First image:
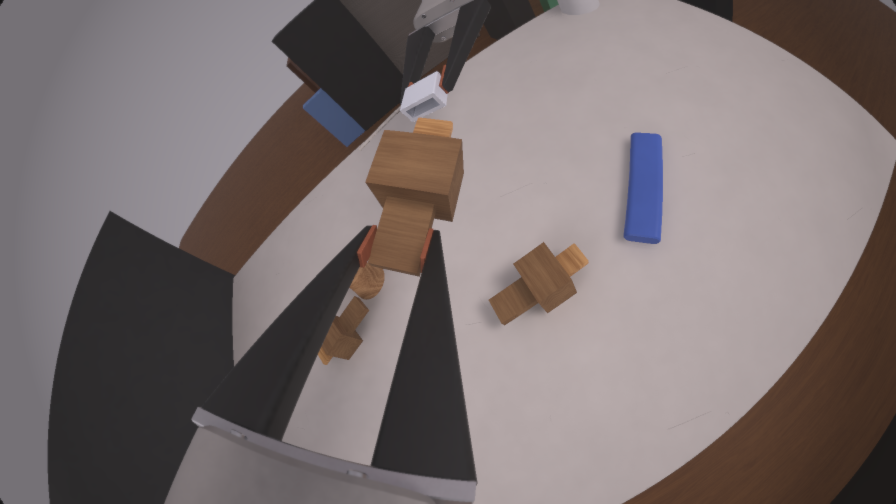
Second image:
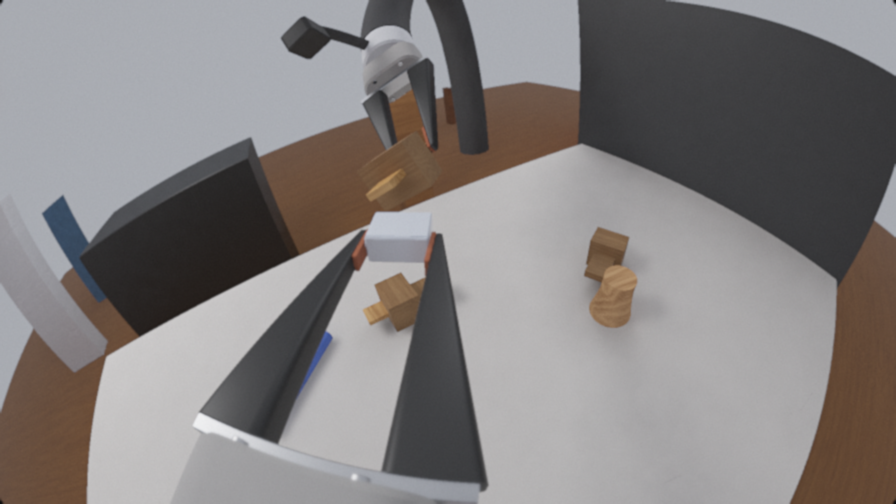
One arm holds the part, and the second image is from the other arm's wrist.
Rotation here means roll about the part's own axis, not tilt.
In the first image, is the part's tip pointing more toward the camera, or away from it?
Away
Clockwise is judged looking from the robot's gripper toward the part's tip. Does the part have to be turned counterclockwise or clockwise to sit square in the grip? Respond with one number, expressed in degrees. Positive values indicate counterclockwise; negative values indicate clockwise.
-0.3
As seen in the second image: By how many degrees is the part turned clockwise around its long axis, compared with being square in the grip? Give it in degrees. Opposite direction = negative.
+0.3
